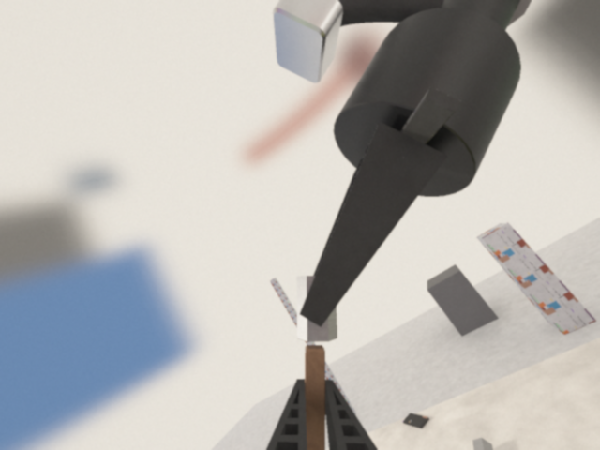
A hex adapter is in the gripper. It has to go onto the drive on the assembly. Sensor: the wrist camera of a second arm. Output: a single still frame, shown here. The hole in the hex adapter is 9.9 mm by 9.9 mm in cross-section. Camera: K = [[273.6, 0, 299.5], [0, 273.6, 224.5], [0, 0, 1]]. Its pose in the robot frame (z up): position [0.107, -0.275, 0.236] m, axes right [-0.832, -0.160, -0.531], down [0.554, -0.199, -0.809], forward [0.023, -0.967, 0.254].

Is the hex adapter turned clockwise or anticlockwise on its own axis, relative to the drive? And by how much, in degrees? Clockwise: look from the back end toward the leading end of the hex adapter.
Clockwise, 31.7°
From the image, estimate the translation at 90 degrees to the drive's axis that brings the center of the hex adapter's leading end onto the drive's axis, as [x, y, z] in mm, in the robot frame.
[0.5, 6.4, 0.3]
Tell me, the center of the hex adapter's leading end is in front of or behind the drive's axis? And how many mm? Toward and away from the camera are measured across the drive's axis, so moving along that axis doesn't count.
Behind, 6 mm
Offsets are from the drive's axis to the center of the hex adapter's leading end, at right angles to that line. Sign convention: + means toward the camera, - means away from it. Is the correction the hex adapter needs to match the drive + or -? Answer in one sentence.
The correction is +.
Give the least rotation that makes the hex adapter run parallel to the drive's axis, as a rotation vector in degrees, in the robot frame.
[-1, -2, -1]
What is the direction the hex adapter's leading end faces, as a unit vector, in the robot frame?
[0.53, 0.02, -0.85]
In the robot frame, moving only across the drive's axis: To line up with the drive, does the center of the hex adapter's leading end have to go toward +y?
Yes
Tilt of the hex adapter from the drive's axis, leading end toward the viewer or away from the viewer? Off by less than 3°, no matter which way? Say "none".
none
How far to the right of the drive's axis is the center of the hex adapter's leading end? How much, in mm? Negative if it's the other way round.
1
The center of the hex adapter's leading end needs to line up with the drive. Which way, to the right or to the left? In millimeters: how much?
Left, 1 mm
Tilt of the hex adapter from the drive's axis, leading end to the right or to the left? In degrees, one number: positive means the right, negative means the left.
1.6
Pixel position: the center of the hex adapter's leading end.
(317, 338)
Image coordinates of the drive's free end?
(314, 346)
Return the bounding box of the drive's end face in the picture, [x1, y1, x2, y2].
[306, 344, 323, 348]
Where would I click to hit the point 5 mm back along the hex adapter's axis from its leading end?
(317, 328)
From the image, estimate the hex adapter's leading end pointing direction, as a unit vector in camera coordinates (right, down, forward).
[0.01, 0.97, -0.22]
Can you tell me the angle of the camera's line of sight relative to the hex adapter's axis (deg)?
80.3°
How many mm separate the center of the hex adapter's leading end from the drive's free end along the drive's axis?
3 mm
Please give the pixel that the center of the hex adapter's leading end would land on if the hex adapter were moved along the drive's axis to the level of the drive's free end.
(317, 343)
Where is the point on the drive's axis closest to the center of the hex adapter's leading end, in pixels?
(314, 341)
